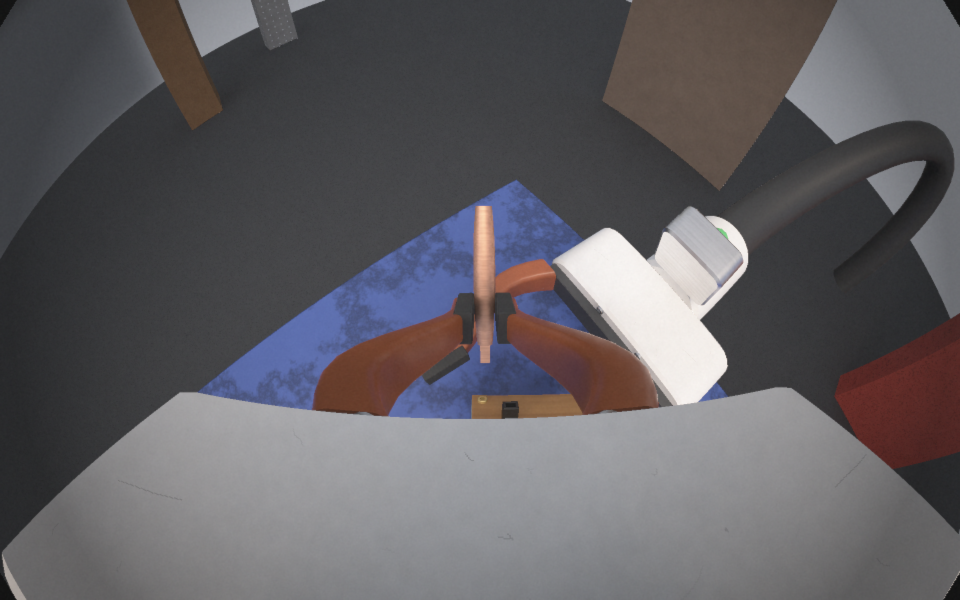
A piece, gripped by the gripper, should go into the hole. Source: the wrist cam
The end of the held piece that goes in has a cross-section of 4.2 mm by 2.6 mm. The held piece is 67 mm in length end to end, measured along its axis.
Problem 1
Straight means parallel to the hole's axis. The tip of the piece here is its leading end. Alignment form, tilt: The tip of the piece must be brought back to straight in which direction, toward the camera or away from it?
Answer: The tip must be brought back 6.8° away from the camera.

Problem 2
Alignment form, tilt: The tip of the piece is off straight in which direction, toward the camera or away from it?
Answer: The tip is off straight by 6.8° toward the camera.

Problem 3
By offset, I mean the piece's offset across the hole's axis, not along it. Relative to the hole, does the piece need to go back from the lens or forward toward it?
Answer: Back from the lens, 1.3 mm.

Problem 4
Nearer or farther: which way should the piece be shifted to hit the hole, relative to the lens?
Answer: Farther

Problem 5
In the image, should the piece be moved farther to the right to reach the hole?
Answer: Yes

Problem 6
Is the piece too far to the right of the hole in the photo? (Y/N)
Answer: N

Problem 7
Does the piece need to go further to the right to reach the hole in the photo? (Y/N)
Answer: Y

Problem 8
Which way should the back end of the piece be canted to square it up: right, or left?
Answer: It should be canted right.

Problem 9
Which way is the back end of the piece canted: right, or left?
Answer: It's canted left.

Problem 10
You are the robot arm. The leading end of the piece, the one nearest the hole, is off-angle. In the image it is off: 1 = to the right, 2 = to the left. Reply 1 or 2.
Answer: 1
